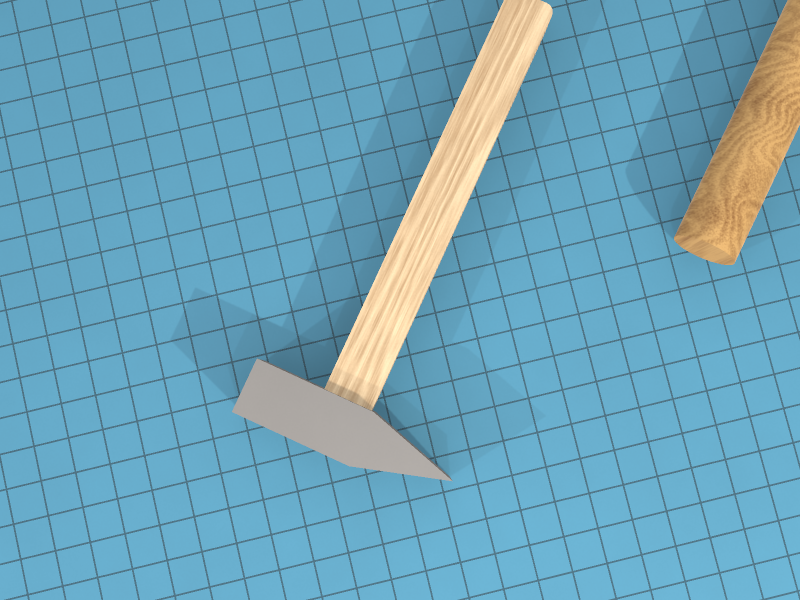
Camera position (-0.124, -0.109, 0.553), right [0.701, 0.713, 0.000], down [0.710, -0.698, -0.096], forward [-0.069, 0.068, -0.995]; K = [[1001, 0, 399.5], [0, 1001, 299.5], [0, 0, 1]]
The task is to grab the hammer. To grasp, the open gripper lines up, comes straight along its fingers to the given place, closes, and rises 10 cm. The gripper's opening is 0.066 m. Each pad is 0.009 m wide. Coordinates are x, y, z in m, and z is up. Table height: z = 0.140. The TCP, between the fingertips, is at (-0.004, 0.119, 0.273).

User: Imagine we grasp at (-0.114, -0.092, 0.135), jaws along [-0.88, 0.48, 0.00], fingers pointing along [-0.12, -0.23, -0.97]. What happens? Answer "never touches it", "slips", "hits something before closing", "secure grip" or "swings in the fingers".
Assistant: hits something before closing
